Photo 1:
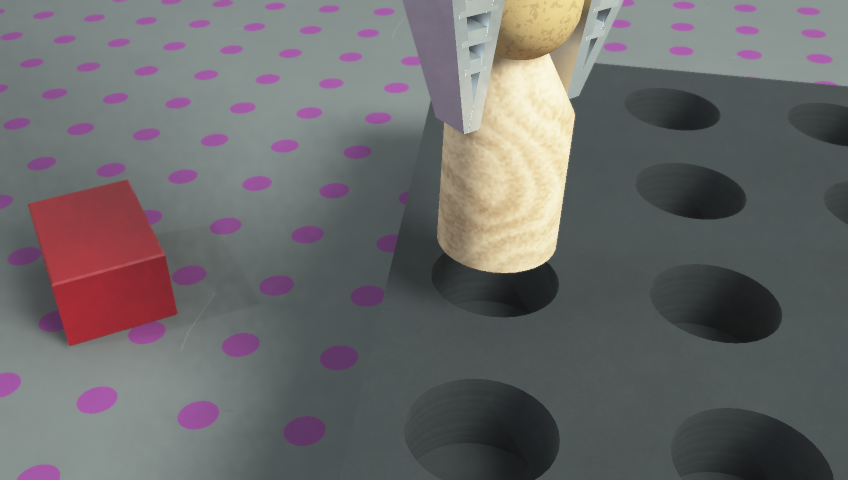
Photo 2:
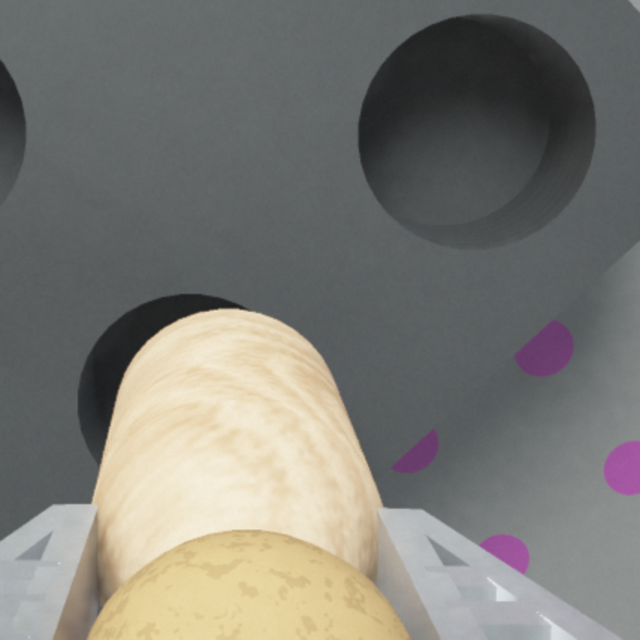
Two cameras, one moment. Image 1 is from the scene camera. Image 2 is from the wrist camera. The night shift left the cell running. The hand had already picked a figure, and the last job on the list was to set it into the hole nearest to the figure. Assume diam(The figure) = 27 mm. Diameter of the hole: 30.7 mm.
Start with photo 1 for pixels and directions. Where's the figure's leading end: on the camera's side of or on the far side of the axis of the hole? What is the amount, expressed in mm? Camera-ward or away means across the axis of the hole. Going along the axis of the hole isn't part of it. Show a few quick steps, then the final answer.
Photo 1: leading end at (496, 239), hole at (495, 277)
Photo 2: leading end at (227, 417), hole at (190, 404)
Let g be the gap along the axis, d the offset away from photo 1's camera, and s the offset to the right in photo 1
s ≈ -0.7 mm
In photo 1 it looks 8.6 mm out along the axis: 0.81 g + 0.58 d = 8.6
In photo 2 it looks 4.6 mm across the axis (right is positive): -0.68 d - 0.74 s = 4.6
Solving: g = 14.9 mm, d = -6.0 mm
Answer: Camera's side, 6.0 mm
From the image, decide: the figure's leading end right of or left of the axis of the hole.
Left
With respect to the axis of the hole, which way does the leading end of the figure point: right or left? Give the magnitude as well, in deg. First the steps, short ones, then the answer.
Leading end at (496, 239)
50 mm back along its center line: (517, 31)
If it were straight, that would be at (519, 31)
The difference has a component of 1.9 px left
At about 5.04 px/mm, that's 1.9 / 5.04 = 0.4 mm
Its back end leans asin(0.4 / 50) = 0° that way
Answer: 0 degrees
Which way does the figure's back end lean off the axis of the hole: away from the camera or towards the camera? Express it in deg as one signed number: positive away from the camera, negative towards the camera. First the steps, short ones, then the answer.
If it were straight, the figure would be seen about 57° from end-on
It's seen about 56° from end-on
Its back end leans 57 - 56 = 1° towards the camera, so its leading end points away from the camera
Answer: -1
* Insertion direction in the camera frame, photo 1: [-0.05, 0.83, 0.55]
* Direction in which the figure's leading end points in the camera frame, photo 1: [-0.04, 0.83, 0.56]
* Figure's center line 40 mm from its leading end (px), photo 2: (240, 588)
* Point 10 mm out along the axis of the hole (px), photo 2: (189, 431)
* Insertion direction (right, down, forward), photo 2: [0.02, -0.14, 0.99]
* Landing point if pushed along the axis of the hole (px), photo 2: (226, 378)
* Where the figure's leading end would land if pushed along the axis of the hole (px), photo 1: (490, 292)
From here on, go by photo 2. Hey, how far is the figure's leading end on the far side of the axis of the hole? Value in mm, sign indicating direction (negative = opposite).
-3.7
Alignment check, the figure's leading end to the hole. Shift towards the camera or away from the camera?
Away
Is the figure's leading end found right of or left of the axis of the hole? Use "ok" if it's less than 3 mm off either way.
Right
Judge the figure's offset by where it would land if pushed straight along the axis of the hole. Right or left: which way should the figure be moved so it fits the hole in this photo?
left
